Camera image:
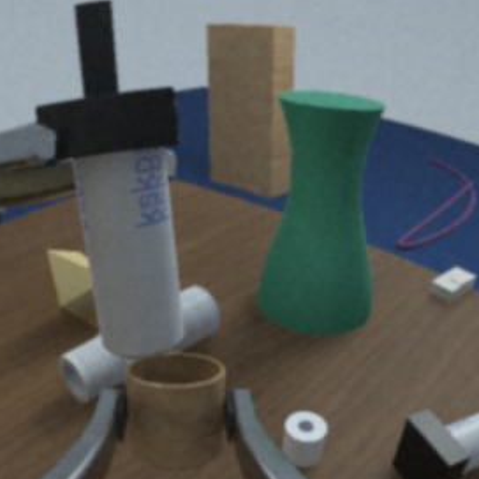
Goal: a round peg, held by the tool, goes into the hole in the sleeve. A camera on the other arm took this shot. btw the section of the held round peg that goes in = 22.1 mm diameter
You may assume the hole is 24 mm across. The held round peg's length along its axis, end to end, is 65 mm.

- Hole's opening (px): x=175, y=368
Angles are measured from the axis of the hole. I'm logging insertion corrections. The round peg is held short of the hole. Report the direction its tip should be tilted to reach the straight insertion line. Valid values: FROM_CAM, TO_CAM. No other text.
TO_CAM
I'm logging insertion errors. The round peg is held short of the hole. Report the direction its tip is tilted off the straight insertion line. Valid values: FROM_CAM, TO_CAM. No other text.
FROM_CAM
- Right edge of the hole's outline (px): x=220, y=367
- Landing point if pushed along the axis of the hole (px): x=144, y=363
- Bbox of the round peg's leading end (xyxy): [110, 331, 176, 359]
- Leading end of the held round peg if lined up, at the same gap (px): x=175, y=348
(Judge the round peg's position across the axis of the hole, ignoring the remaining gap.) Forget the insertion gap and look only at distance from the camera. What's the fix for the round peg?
Move it toward the camera.
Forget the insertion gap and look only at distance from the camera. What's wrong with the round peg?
Too far from the camera.
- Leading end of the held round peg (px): x=143, y=344
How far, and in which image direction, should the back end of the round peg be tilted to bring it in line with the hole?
5.8° to the right
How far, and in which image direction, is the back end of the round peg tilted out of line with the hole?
5.8° to the left
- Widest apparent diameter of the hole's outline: 90 px
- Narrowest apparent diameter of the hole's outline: 31 px
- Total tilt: 8.9°
